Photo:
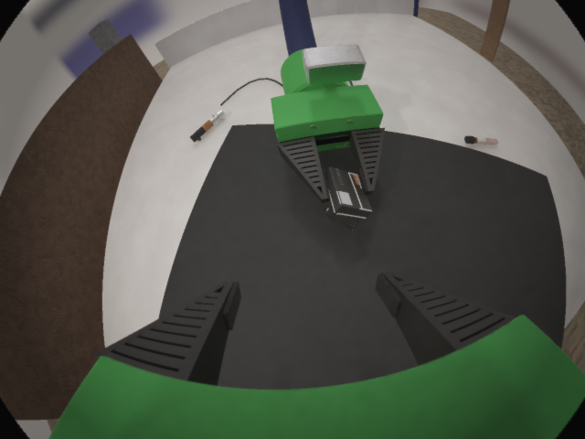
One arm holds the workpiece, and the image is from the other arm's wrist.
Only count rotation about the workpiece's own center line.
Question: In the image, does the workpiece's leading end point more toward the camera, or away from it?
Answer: toward

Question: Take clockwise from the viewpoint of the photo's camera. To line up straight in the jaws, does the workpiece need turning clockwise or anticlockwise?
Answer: anticlockwise

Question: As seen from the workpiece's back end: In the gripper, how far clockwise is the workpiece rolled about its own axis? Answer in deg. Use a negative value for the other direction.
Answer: -29.6

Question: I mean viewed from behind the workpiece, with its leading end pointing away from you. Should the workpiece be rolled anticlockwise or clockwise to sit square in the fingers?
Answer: clockwise

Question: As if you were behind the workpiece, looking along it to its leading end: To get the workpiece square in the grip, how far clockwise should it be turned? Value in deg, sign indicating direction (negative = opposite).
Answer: 29.6
